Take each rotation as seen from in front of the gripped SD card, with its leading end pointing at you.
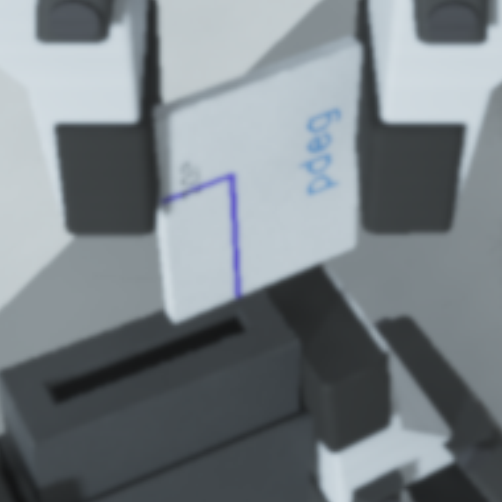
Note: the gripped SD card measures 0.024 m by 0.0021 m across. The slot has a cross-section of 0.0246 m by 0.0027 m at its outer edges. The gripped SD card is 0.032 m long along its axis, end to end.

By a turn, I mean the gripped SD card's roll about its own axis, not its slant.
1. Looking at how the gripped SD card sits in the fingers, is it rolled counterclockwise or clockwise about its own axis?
clockwise

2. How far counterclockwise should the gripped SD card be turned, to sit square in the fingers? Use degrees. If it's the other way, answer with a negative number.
26.9
